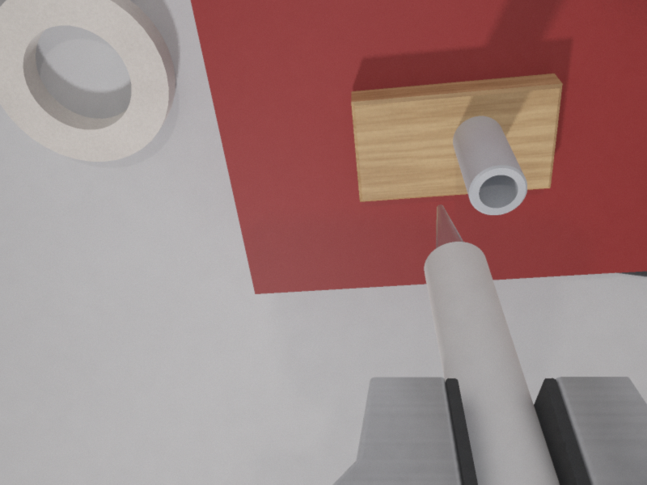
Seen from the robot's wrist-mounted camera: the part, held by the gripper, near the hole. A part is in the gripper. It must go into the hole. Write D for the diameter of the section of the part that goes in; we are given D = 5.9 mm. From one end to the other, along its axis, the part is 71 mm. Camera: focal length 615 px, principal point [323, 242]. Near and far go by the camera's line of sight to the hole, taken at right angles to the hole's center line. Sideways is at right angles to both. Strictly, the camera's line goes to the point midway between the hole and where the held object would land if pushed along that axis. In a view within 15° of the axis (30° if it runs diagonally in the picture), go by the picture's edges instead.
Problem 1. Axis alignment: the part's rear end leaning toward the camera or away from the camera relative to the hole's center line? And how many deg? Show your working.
If it were straight, the part would be seen about 32° from end-on
It's seen about 33° from end-on
Its rear end leans 33 - 32 = 1° away from the camera, so its tip points toward the camera
Answer: away, 1°
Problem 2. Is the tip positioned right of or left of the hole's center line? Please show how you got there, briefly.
Tip at [440, 207], hole at [498, 191]
Gap along the axis ≈ 6.1 mm
Pushed straight in, it lands at [436, 190]
Its miss has a component of 59.0 px left
Scale that way ≈ 5.43 px/mm
Offset = 59.0 / 5.43 = 10.9 mm
Answer: left
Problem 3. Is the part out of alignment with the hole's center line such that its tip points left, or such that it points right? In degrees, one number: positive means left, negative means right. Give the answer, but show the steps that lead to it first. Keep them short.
Tip at [440, 207]
50 mm back along its center line: [498, 437]
If it were straight, that would be at [490, 433]
The difference has a component of 6.0 px right
At about 8.8 px/mm, that's 6.0 / 8.8 = 0.7 mm
Its rear end leans asin(0.7 / 50) = 1° that way, so its tip points left
Answer: +1
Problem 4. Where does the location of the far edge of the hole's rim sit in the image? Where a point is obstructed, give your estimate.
[502, 207]
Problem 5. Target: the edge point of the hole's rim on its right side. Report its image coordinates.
[517, 185]
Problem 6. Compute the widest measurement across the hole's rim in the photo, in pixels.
40 px
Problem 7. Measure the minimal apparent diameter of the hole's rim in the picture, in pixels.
32 px
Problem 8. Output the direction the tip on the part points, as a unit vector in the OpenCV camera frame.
[0.02, -0.58, 0.81]
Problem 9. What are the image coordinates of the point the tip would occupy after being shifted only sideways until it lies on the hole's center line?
[504, 208]
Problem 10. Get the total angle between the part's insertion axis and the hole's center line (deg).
1°
